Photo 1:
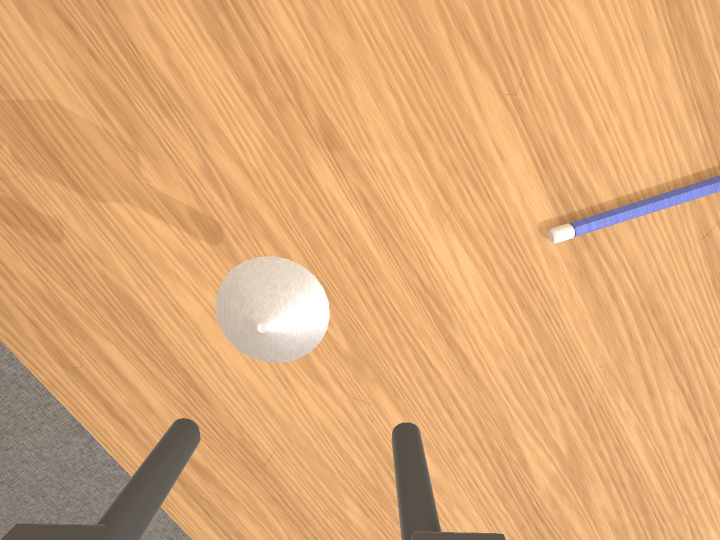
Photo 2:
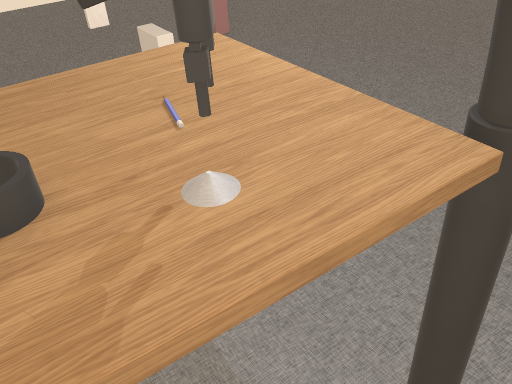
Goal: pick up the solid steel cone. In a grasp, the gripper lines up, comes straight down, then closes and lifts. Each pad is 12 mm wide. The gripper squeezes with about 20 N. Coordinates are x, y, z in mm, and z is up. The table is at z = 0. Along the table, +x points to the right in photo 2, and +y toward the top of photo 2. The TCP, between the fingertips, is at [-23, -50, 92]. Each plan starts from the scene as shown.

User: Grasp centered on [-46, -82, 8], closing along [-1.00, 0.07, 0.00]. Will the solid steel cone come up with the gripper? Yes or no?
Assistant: No

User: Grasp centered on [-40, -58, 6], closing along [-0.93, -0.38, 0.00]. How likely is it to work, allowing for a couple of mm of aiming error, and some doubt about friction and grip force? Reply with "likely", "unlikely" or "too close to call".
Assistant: unlikely

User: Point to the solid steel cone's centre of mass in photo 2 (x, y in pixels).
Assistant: [210, 184]

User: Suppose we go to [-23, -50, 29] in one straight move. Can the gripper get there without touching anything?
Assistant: Yes.

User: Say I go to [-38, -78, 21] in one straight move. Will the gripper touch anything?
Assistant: No
